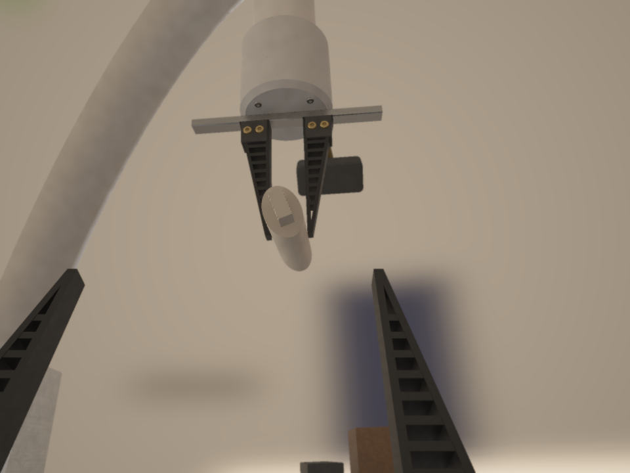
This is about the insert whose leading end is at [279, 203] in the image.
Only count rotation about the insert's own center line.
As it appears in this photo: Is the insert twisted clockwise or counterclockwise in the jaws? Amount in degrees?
20° counterclockwise
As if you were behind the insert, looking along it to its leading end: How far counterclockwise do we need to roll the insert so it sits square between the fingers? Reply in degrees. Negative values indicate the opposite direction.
20
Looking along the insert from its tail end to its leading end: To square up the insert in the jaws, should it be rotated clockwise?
No
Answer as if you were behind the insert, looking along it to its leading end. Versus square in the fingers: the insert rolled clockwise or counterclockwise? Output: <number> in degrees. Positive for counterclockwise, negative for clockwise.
-20
